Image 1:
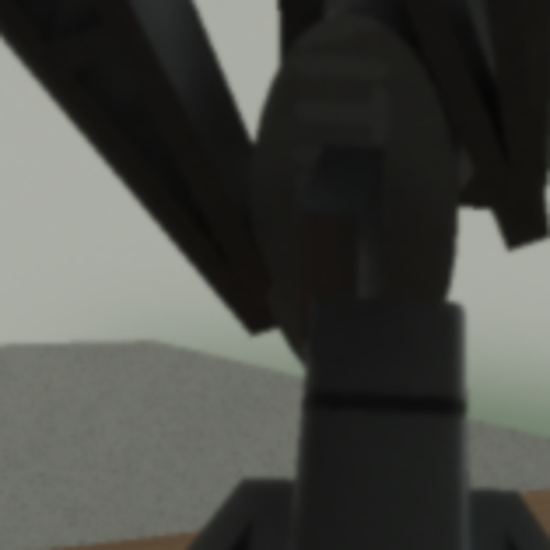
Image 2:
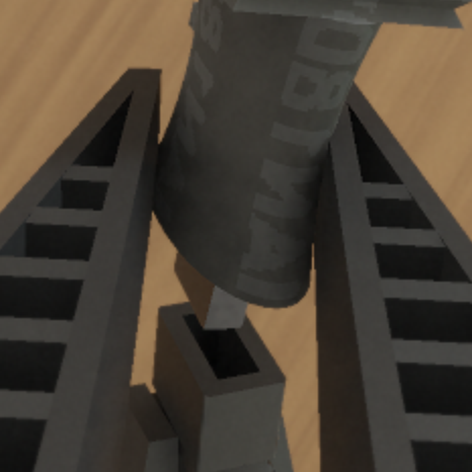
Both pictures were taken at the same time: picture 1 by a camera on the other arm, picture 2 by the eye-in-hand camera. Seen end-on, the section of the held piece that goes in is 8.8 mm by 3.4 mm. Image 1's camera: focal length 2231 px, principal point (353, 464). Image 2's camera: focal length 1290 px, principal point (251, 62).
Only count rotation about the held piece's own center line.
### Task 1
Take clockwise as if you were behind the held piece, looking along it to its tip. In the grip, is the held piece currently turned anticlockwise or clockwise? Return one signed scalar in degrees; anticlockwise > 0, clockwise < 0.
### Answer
+21
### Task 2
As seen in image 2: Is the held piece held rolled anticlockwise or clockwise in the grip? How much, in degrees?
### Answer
anticlockwise, 21 degrees
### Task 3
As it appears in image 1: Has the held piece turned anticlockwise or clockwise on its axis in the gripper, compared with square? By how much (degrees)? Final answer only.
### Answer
clockwise, 21 degrees
